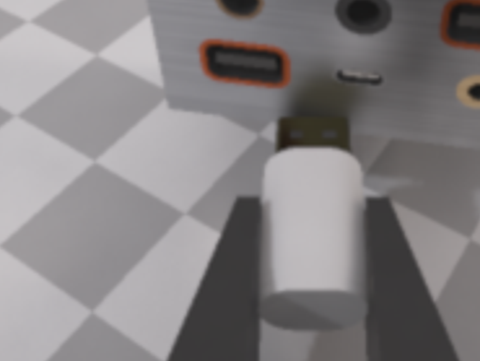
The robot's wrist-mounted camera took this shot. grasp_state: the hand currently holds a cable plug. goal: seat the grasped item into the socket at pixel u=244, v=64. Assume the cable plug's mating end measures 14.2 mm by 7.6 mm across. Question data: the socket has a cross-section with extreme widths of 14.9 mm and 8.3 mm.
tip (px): (312, 129)
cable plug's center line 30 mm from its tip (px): (312, 263)
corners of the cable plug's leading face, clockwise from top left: (275, 115), (350, 115), (348, 142), (277, 142)
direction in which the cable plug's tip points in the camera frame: [0.00, -0.67, 0.74]
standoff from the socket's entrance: 1 mm
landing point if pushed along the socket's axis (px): (314, 124)
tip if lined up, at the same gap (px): (243, 68)
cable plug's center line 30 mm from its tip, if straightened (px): (280, 261)
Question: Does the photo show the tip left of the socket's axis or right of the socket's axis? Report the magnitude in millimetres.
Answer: right, 16 mm
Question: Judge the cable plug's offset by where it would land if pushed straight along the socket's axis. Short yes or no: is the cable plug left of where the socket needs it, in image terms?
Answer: No
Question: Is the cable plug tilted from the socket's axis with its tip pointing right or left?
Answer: left
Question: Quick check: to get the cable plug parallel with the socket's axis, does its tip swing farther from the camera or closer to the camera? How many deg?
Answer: closer, 3°
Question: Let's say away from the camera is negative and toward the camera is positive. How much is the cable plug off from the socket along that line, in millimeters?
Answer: -10 mm
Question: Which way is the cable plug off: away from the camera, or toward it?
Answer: away
